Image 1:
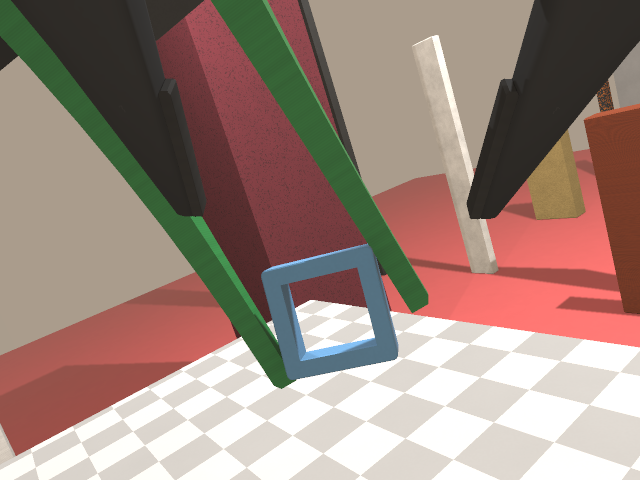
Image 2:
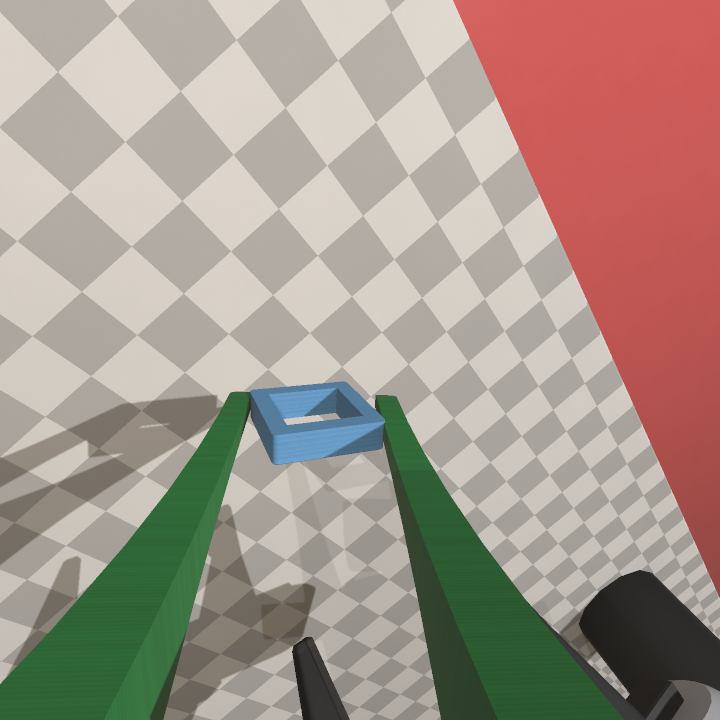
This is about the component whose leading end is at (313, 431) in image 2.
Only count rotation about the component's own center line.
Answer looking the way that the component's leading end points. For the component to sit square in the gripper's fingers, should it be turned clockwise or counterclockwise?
Clockwise

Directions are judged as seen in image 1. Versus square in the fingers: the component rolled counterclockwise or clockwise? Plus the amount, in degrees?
Clockwise, 18 deg

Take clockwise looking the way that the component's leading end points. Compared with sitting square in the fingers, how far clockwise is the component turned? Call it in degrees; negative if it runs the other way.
-18
